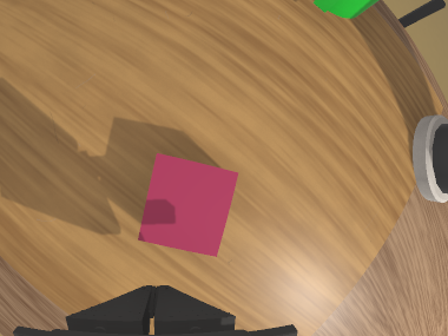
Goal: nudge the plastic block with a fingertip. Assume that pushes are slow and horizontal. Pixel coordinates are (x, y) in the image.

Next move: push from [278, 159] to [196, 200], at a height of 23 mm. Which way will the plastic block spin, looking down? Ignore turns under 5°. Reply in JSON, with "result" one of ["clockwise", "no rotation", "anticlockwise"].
{"result": "anticlockwise"}
